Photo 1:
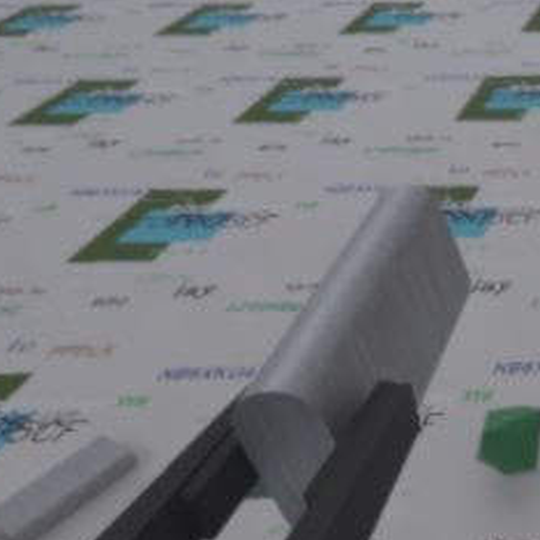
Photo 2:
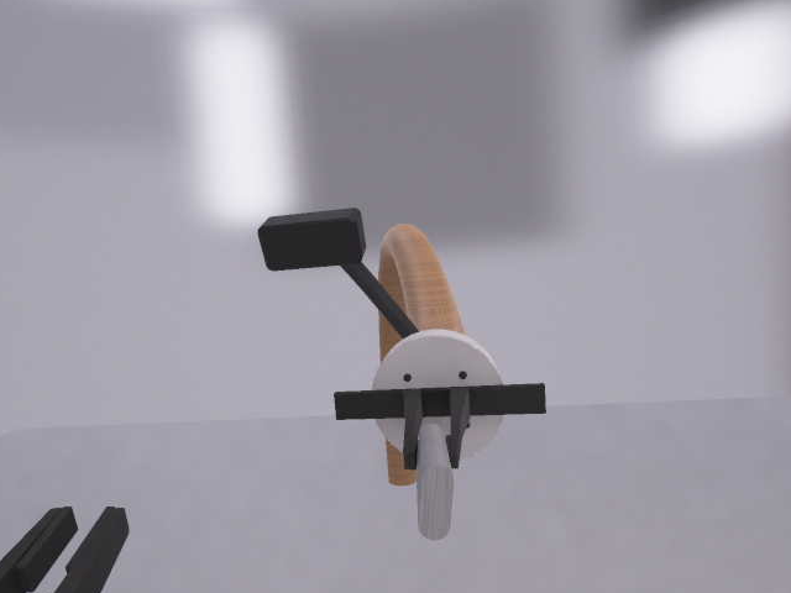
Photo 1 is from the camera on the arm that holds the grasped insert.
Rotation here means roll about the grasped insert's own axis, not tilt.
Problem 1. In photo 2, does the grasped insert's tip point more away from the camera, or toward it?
toward
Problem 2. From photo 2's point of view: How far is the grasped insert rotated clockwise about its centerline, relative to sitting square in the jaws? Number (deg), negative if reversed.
8
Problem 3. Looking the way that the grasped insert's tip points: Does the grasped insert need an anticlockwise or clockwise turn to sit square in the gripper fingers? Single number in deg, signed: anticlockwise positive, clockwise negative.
-8
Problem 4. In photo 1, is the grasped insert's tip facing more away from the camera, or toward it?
away
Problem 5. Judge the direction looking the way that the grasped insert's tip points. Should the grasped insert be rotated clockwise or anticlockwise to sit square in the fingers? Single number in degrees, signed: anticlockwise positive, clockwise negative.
-8
